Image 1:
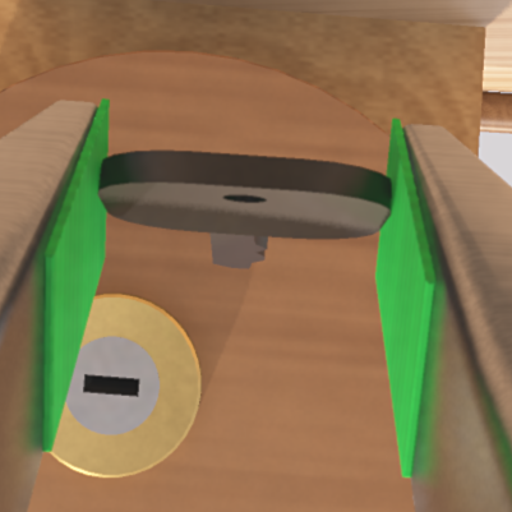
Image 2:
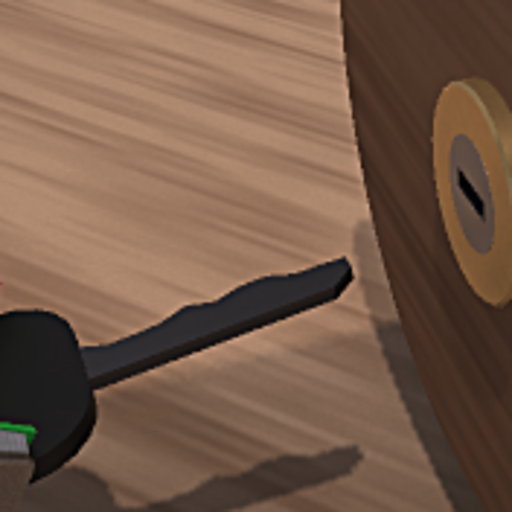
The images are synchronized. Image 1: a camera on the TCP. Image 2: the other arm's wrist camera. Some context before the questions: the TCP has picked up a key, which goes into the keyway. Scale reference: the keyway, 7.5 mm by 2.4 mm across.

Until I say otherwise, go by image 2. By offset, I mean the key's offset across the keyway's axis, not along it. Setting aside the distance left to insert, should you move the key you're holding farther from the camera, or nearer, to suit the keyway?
Nearer
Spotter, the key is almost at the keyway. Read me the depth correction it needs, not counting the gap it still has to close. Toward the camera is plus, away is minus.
+23.8 mm
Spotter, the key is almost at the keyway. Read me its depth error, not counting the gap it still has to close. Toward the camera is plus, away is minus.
-23.8 mm
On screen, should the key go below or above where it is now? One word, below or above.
above
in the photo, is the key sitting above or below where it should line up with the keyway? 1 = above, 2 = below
2
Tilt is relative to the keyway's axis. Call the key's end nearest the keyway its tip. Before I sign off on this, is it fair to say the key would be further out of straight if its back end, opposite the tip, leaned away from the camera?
Yes
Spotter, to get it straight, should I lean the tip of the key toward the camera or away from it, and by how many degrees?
Away from the camera, 5.8°
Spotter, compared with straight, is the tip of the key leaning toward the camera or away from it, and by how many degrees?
Toward the camera, 5.8°
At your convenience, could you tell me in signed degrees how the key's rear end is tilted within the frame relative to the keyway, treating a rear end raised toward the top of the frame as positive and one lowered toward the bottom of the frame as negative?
-8.5°
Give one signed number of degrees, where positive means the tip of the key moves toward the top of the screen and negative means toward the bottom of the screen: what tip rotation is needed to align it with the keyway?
-8.5
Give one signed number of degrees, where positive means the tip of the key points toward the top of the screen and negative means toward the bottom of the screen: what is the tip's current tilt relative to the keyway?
8.5
